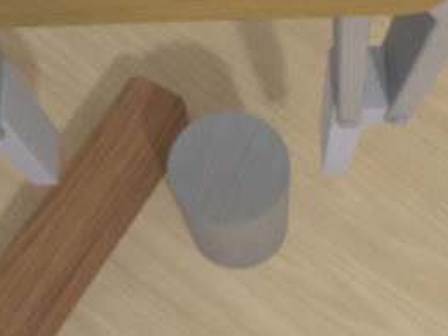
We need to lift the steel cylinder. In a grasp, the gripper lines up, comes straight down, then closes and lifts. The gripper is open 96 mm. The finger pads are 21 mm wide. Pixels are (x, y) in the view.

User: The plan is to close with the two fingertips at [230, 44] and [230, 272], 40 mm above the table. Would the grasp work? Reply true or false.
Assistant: true
